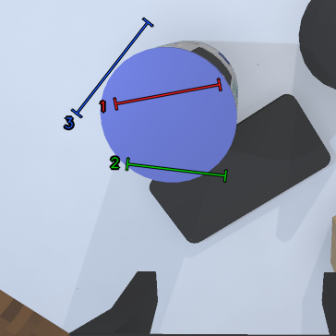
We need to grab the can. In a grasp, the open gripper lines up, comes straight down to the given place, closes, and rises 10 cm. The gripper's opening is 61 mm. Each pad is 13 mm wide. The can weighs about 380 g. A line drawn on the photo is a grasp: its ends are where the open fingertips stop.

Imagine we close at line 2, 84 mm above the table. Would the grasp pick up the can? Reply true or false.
false
